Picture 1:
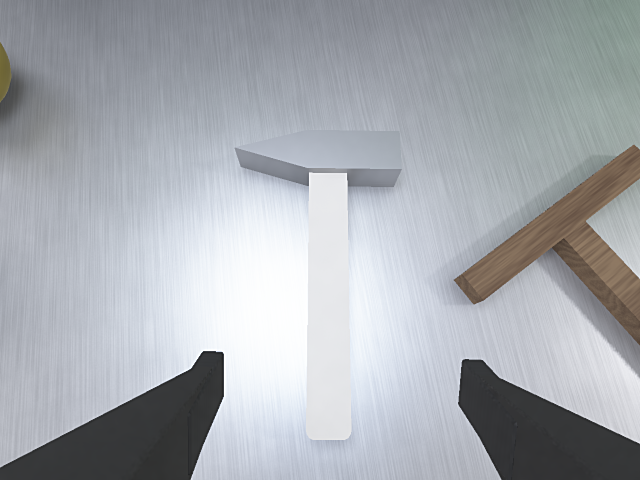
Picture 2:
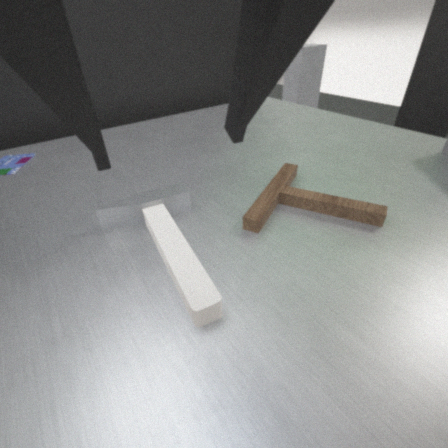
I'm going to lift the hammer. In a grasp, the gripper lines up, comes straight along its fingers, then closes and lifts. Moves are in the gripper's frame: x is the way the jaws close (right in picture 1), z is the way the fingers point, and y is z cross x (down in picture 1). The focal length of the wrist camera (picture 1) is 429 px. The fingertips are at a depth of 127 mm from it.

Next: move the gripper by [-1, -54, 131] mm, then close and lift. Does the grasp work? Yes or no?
No

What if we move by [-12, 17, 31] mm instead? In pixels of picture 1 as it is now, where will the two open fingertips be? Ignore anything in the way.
[208, 380] and [395, 386]

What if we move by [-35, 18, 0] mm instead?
[105, 428] and [338, 434]
